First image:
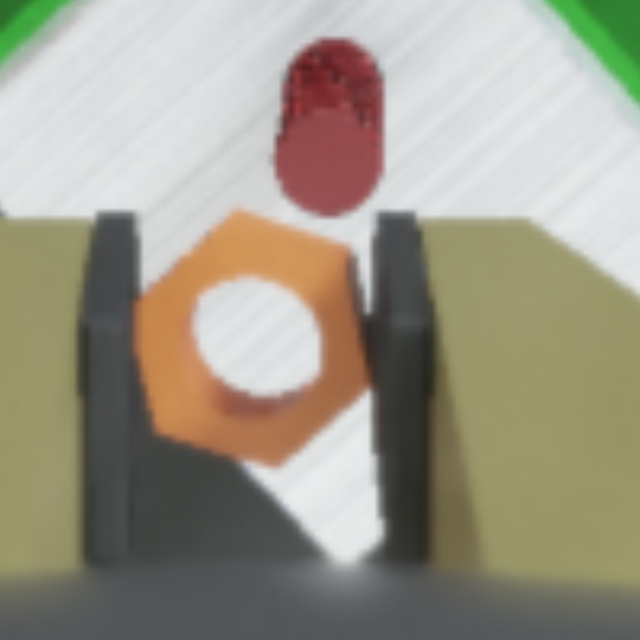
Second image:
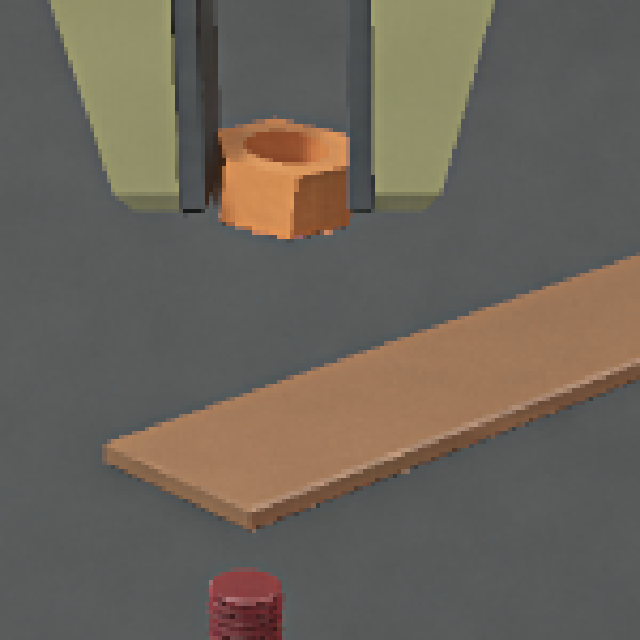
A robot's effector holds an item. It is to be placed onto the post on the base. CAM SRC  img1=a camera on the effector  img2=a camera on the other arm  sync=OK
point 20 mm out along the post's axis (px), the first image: x=321, y=257
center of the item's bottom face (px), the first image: x=264, y=326
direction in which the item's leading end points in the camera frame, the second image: [-0.07, 0.86, 0.50]
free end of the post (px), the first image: x=328, y=165
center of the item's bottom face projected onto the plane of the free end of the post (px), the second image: x=276, y=583
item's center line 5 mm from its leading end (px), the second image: x=286, y=148
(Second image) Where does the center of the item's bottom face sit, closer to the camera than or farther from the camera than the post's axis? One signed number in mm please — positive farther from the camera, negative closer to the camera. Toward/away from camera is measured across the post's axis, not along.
0.3
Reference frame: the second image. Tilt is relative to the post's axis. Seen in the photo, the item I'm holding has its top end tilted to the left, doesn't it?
No
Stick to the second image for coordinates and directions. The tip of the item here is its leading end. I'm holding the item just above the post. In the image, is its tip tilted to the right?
No
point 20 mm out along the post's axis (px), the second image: x=246, y=346
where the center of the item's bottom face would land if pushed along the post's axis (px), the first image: x=283, y=174
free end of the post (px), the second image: x=245, y=584
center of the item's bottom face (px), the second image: x=279, y=211
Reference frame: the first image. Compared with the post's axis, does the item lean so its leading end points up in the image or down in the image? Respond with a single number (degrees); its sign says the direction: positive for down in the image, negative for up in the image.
3
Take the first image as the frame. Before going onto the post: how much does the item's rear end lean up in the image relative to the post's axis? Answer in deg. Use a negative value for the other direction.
3
